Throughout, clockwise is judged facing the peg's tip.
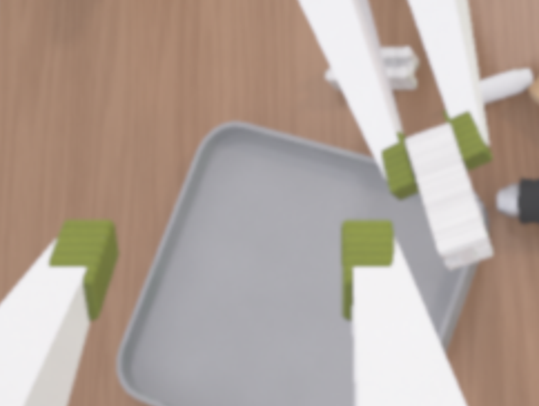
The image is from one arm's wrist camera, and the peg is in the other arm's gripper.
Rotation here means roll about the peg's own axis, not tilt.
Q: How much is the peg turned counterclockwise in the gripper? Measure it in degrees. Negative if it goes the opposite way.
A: -10
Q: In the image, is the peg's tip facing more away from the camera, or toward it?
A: Toward
